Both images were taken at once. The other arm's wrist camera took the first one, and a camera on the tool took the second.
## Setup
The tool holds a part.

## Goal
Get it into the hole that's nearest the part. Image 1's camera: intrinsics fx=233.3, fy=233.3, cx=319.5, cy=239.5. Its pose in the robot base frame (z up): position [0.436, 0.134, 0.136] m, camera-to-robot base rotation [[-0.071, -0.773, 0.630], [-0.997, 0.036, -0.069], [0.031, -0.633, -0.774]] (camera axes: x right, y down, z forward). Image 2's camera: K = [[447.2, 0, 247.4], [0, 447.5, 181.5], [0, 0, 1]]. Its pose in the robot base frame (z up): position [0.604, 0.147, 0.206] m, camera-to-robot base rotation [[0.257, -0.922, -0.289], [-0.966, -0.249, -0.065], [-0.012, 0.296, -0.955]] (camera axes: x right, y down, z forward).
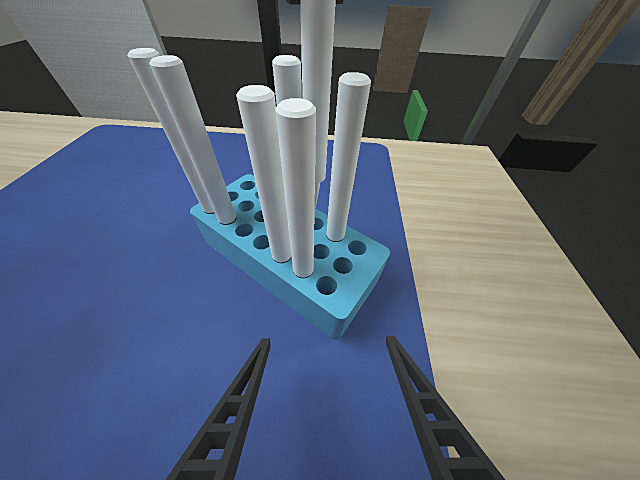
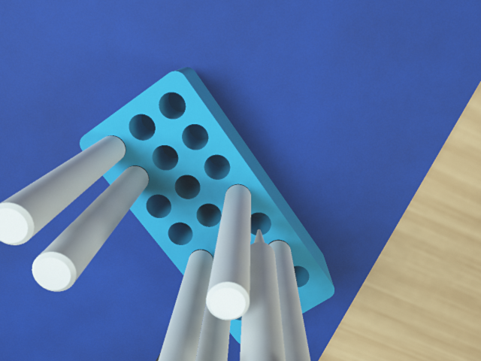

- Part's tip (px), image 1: x=314, y=208
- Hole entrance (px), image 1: x=315, y=223
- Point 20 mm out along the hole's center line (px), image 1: x=315, y=198
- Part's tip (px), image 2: x=259, y=230
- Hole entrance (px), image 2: x=258, y=224
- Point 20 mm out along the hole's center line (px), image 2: x=259, y=244
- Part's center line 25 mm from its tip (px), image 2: x=259, y=260
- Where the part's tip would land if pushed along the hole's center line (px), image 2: x=258, y=220
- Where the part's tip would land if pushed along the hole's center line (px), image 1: x=314, y=221
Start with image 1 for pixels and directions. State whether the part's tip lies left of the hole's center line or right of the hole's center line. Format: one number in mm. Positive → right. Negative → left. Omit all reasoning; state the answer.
-0.6
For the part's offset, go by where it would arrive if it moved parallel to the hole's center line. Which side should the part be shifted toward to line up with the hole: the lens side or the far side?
the lens side
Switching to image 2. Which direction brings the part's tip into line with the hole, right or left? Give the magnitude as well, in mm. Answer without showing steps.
0.1 mm left
